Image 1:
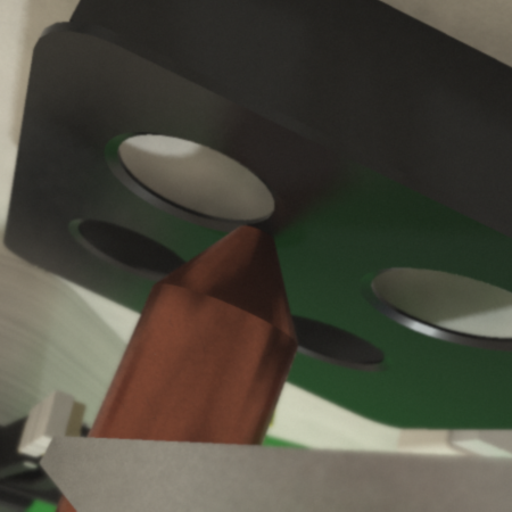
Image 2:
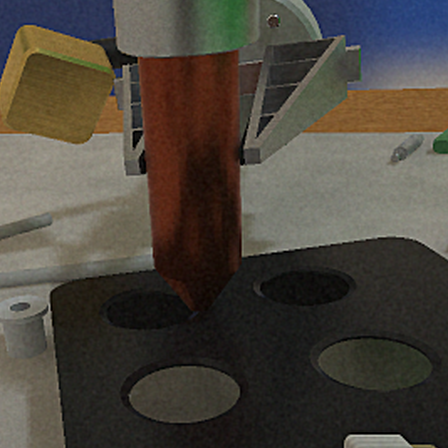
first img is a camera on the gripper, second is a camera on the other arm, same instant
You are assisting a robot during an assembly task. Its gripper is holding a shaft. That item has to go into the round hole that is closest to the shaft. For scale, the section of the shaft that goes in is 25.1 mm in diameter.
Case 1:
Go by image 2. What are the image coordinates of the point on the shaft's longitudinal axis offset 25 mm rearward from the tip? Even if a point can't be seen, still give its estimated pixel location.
(196, 229)
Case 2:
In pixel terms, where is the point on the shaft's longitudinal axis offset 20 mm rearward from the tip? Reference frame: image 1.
(212, 345)
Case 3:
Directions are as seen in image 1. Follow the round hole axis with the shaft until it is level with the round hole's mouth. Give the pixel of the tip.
(257, 232)
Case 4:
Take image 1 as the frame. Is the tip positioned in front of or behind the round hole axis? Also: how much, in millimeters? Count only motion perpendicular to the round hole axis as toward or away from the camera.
Behind, 8 mm
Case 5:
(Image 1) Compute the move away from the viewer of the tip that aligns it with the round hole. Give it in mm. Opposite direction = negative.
-8
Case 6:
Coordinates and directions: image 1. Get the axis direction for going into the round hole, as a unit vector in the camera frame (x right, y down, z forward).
[0.38, -0.85, 0.37]
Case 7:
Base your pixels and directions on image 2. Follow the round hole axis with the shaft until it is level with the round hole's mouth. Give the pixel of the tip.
(199, 307)
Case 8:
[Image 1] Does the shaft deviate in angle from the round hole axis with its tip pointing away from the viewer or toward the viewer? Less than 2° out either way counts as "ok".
Toward
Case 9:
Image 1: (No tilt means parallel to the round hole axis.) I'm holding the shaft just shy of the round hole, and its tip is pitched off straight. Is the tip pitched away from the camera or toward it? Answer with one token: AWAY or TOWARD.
TOWARD
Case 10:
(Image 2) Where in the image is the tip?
(199, 306)
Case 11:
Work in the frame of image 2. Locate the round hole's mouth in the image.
(150, 307)
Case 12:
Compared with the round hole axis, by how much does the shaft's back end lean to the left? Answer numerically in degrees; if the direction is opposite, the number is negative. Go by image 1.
1.4
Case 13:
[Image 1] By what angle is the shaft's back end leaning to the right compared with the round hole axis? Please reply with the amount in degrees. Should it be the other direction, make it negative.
-1.4
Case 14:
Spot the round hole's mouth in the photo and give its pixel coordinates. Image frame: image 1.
(192, 186)
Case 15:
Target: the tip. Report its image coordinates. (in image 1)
(256, 234)
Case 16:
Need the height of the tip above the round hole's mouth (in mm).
0 mm
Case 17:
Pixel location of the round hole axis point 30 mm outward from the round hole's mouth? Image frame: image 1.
(119, 362)
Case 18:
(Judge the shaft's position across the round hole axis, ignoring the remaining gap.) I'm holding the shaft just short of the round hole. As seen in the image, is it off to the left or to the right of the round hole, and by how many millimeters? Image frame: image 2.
To the right, 15 mm
